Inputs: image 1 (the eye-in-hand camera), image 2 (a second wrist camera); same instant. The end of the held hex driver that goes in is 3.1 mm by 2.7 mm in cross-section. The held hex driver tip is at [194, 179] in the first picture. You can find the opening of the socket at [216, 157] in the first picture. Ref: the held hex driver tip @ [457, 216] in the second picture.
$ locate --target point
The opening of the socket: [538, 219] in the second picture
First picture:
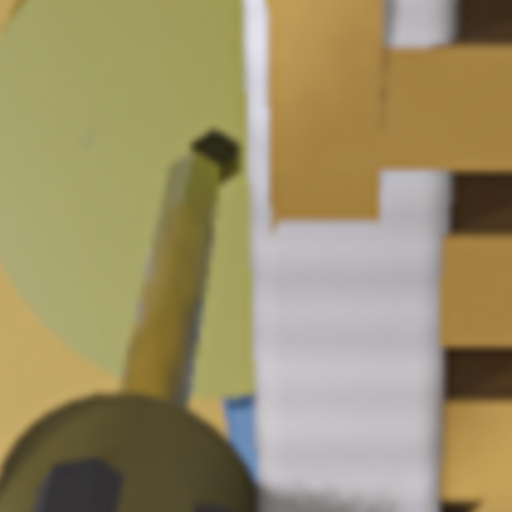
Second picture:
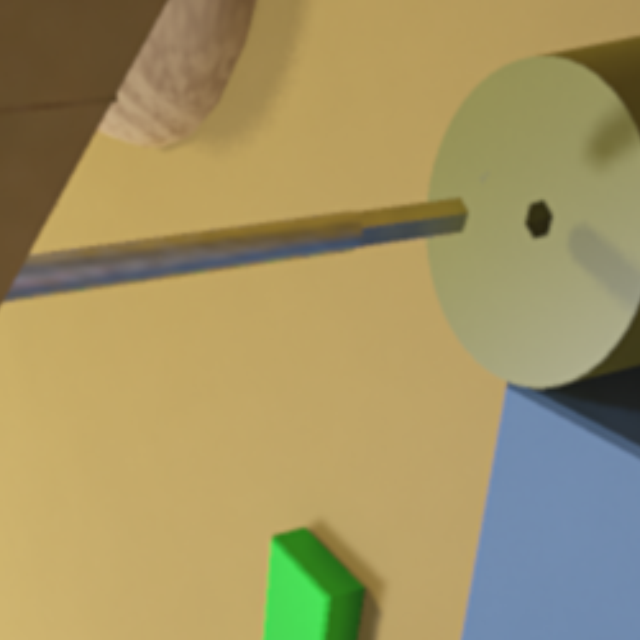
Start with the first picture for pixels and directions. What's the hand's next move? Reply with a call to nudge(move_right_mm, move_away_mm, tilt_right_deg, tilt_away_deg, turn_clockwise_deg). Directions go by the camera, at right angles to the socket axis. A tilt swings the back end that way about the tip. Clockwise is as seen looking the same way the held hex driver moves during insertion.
nudge(0.9, 1.5, -1, 6, -2)
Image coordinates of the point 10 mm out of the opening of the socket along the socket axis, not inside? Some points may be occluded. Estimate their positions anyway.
[201, 226]
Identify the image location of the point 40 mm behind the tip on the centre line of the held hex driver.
[139, 471]
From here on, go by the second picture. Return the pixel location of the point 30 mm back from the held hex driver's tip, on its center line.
[116, 264]
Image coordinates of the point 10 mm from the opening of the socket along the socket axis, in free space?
[430, 243]
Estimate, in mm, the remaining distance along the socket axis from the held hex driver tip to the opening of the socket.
7.7 mm
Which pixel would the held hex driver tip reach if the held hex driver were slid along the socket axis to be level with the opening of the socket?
[540, 197]
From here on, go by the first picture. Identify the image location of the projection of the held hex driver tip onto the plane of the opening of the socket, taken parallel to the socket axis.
[206, 127]
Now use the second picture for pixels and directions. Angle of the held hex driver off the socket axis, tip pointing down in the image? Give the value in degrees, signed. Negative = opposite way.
4
